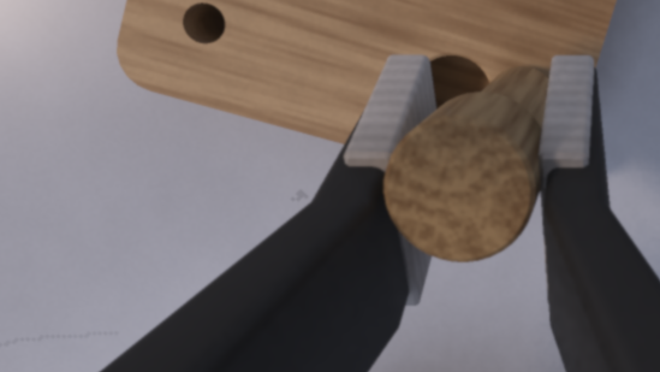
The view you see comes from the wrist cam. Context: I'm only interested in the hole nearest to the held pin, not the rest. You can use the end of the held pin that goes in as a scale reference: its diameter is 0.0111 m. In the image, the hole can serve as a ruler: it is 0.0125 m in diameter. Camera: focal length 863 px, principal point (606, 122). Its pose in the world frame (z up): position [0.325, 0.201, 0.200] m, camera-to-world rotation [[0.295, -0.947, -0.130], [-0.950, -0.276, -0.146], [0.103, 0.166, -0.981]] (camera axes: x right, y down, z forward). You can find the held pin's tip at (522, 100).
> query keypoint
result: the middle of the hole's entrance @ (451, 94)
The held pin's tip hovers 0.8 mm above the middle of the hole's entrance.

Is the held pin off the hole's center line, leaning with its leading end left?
No

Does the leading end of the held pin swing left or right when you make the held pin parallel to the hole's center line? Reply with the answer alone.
Left

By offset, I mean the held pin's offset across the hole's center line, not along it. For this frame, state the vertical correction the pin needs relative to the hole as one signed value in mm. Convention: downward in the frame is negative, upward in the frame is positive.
+1 mm

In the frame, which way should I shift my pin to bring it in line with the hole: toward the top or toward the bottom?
top

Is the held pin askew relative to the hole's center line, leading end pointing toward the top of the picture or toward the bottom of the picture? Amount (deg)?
1° up

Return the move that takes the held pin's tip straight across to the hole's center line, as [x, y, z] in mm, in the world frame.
[-2.3, 10.9, 0.0]

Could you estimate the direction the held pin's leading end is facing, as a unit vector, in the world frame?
[0.06, -0.11, -0.99]

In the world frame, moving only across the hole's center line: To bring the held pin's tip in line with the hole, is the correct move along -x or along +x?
-x

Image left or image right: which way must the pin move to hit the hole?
Image left

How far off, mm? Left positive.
-11 mm
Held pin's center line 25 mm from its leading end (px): (500, 132)
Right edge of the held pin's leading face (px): (556, 100)
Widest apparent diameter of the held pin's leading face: 70 px
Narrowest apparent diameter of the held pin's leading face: 68 px
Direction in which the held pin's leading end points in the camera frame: [0.02, -0.19, 0.98]
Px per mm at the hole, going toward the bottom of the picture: 6.3
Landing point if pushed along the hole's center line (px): (522, 100)
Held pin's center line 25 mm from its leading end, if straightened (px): (523, 127)
